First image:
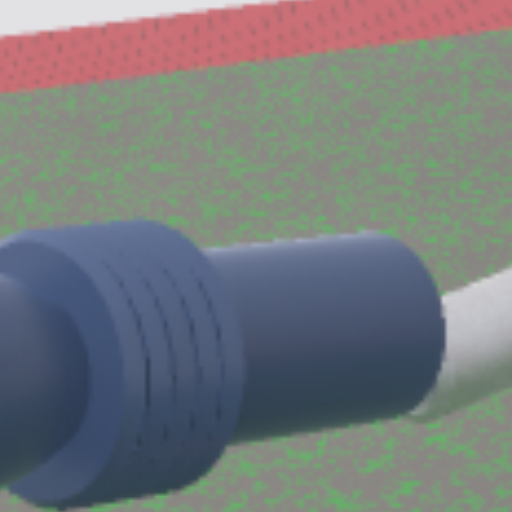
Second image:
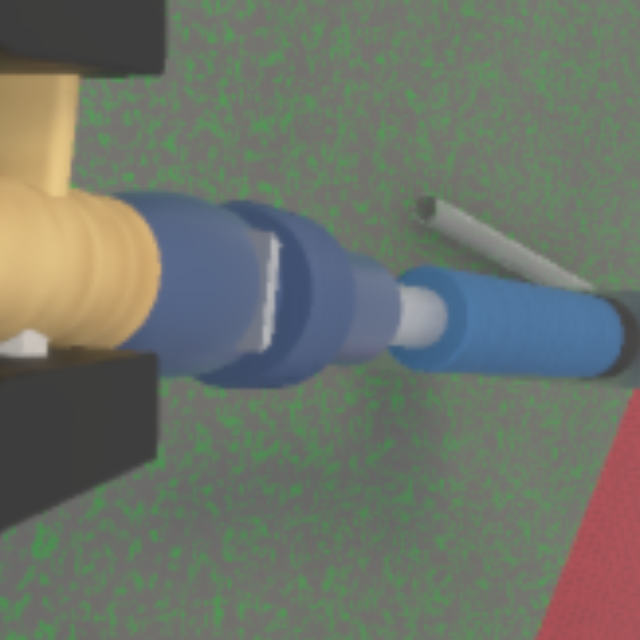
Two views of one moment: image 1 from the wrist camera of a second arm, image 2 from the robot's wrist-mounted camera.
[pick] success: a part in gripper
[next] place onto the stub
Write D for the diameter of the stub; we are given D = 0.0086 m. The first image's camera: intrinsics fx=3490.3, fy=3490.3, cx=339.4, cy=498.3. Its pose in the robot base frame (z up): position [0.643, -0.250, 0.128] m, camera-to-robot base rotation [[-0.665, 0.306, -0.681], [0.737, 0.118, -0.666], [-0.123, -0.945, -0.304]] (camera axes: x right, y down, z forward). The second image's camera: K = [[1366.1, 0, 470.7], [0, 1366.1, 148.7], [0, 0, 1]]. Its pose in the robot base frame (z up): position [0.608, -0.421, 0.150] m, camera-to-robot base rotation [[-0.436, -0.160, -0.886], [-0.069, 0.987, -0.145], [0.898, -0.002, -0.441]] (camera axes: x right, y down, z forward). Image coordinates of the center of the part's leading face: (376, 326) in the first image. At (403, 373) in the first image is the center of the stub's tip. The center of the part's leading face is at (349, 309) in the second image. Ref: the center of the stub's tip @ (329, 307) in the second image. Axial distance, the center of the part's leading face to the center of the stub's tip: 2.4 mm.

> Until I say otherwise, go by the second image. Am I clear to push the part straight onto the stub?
No. Swing the part's back end 11° farther from the camera, pivoting on its leading end. Move the part 4 mm farther from the camera. Then push it straight on.
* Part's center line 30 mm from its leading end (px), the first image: (87, 365)
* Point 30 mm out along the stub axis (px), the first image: (125, 493)
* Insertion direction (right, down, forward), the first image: [0.66, -0.31, 0.68]
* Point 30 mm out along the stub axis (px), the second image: (186, 292)
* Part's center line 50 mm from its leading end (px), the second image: (161, 283)
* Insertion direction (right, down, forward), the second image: [0.44, 0.16, 0.89]
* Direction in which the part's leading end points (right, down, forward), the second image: [0.26, 0.16, 0.95]
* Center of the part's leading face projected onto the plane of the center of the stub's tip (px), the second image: (358, 310)
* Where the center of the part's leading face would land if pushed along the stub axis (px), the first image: (397, 317)
